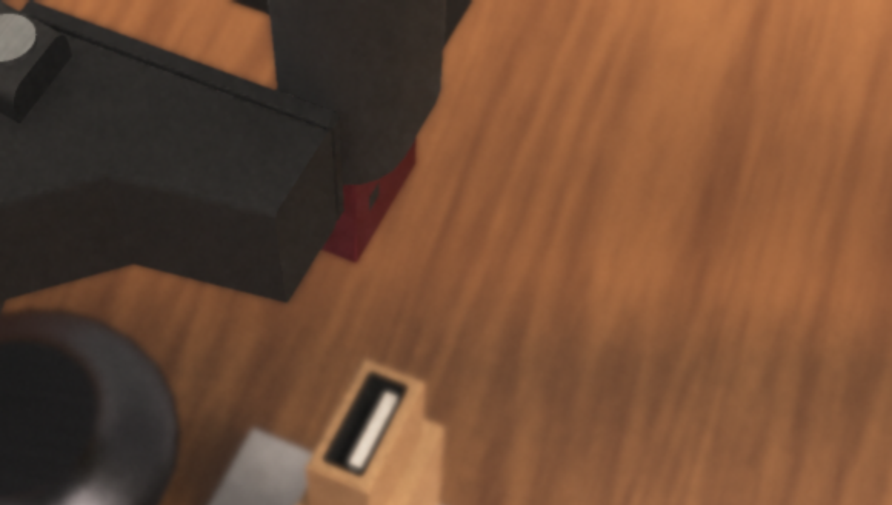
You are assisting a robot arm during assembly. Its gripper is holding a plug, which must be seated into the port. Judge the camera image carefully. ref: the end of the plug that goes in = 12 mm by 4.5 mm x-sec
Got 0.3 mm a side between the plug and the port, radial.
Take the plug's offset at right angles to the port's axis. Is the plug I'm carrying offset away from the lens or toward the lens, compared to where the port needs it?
It's offset away from the lens.
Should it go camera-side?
Yes.
